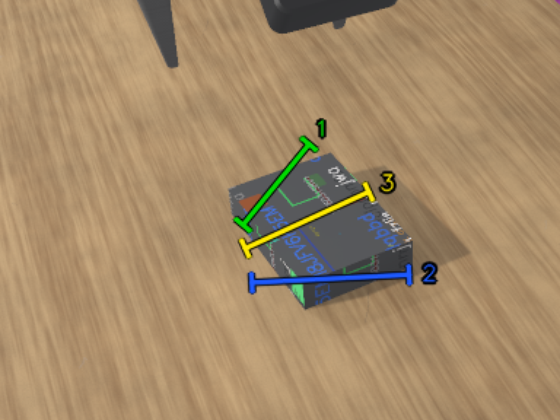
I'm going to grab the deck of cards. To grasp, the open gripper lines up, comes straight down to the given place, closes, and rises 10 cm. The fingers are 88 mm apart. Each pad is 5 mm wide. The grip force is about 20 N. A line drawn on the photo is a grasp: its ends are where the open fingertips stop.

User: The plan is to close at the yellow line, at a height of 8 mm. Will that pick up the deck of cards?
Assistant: Yes
